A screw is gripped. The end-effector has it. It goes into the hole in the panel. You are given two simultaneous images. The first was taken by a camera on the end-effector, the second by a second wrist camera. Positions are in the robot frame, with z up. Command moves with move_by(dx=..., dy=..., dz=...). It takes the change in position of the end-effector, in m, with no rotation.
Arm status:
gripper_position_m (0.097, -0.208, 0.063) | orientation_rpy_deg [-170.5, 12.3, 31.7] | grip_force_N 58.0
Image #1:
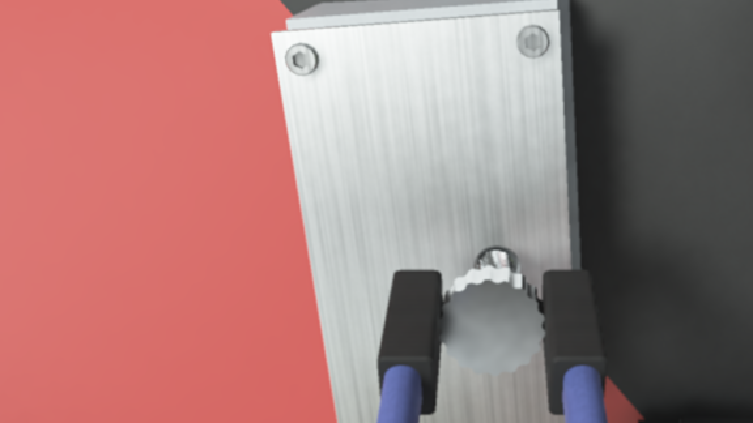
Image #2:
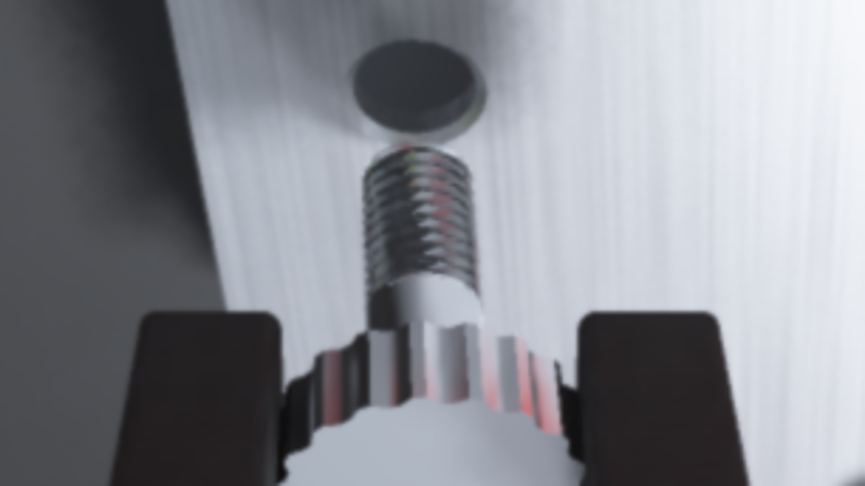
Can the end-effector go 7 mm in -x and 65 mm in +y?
move_by(dx=-0.007, dy=0.065, dz=0.000)
